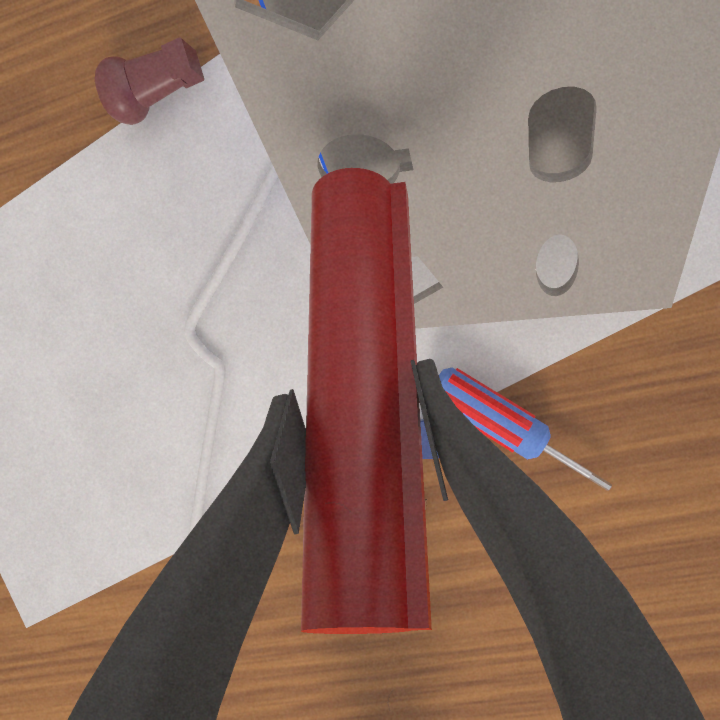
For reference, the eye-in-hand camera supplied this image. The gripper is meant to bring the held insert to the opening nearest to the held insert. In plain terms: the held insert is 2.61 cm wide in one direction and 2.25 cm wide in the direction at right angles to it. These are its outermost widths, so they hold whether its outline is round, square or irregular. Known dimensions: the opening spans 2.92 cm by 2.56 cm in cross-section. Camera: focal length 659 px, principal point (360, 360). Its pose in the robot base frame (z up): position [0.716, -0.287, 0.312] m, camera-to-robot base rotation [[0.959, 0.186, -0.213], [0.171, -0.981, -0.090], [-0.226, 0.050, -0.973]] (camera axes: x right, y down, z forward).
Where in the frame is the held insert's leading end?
(352, 196)

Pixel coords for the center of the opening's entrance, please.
(358, 166)

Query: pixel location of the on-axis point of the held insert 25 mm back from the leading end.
(353, 273)

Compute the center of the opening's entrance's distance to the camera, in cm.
21.2 cm

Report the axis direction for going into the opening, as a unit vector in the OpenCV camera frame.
[0.05, -0.87, 0.48]

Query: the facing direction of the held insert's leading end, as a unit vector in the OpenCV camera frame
[-0.01, -0.90, 0.43]

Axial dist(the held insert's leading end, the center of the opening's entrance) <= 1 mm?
No

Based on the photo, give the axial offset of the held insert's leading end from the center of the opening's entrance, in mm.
25

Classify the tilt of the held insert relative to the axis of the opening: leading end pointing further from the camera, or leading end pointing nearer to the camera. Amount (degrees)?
3° nearer

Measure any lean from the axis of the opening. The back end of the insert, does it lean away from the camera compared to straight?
Yes

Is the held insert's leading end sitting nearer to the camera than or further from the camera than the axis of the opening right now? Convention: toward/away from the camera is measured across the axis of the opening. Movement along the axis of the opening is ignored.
Nearer

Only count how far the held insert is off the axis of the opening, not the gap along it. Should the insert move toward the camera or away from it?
away

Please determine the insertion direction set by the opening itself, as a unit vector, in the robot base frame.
[-0.22, 0.82, -0.53]

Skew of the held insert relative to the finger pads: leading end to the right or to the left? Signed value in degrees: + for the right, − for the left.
+10

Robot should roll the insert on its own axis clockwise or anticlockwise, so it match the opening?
anticlockwise

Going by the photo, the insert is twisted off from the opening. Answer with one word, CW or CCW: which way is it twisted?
CW

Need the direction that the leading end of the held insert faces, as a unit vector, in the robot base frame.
[-0.27, 0.84, -0.46]

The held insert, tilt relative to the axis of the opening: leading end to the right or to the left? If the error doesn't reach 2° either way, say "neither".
Left

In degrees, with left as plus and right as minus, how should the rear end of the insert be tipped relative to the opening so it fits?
+4°

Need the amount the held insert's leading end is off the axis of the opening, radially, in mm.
14
